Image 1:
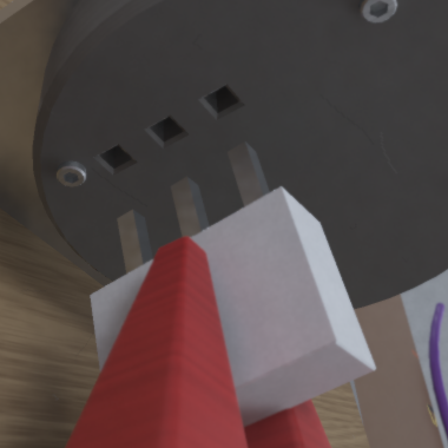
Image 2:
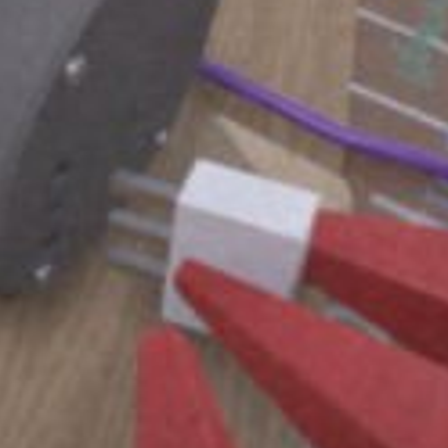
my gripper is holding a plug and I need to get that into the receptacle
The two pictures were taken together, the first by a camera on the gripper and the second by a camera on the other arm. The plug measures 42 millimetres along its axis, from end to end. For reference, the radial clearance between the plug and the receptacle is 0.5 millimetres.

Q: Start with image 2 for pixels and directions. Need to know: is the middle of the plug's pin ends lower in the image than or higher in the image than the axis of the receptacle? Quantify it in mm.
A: Higher, 3.7 mm

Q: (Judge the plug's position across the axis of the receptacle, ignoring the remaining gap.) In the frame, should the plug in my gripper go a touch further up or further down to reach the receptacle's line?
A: down

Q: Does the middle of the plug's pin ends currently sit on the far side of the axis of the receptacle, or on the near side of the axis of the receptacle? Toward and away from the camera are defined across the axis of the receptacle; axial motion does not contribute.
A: Far side

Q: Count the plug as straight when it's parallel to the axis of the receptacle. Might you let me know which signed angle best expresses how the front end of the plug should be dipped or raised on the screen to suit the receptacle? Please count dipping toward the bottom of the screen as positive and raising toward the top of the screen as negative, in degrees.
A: -11°

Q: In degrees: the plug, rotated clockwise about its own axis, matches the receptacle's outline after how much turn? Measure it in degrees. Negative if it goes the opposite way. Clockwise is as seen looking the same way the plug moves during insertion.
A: 0
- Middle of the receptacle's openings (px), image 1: (166, 132)
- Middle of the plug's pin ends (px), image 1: (184, 185)
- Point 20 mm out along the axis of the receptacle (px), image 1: (166, 213)
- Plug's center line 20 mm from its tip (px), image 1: (208, 281)
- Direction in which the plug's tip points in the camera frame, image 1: [-0.18, -0.75, 0.63]
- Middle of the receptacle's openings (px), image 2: (56, 208)
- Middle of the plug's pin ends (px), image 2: (110, 219)
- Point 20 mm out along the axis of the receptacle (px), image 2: (135, 253)
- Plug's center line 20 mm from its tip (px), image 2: (198, 247)
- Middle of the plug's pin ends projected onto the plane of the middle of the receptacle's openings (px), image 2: (66, 195)
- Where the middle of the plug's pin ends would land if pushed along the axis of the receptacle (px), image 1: (183, 142)
